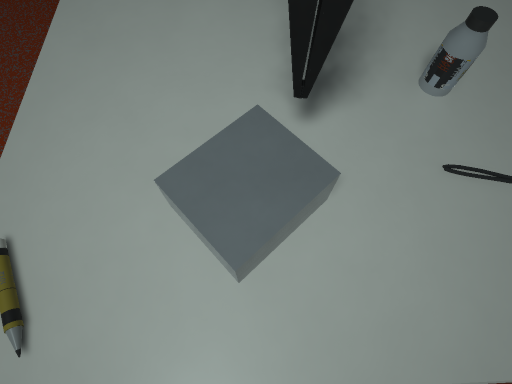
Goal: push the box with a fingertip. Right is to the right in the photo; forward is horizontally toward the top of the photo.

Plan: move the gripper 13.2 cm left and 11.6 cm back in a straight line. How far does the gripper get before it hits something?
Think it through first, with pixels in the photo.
Path of the gripper's tip: [300, 95] to [169, 188]
Height above the table: 8.7 cm to 8.7 cm
Nothing is in the way.
Answer: All the way
